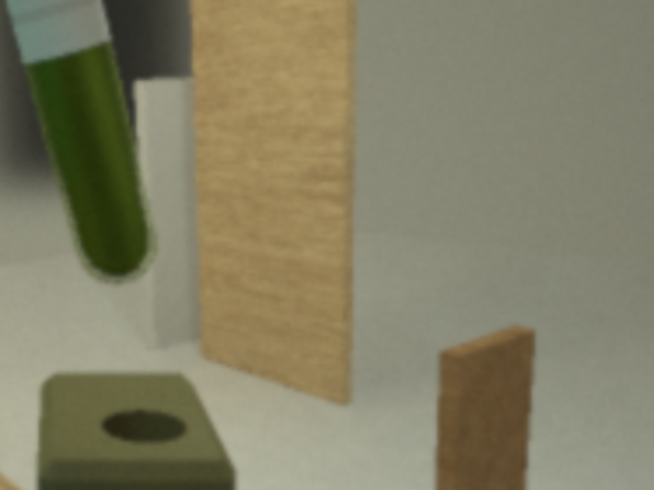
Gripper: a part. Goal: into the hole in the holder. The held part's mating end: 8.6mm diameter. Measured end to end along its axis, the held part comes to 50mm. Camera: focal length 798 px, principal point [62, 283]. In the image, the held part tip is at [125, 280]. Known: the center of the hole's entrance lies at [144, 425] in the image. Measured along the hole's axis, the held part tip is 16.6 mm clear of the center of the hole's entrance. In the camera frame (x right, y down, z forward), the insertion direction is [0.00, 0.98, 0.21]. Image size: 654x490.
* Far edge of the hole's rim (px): [143, 410]
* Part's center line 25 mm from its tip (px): [65, 46]
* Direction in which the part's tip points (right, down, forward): [0.26, 0.91, 0.33]
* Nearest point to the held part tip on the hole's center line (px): [147, 280]
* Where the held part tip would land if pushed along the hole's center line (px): [122, 425]
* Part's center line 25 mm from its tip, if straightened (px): [129, 38]

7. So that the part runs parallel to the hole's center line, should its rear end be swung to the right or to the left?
Right

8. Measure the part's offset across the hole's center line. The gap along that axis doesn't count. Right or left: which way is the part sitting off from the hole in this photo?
left

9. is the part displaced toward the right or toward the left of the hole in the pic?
toward the left

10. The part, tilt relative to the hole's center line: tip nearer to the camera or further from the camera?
Further

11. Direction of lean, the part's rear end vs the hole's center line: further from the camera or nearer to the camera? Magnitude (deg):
Nearer, 9°
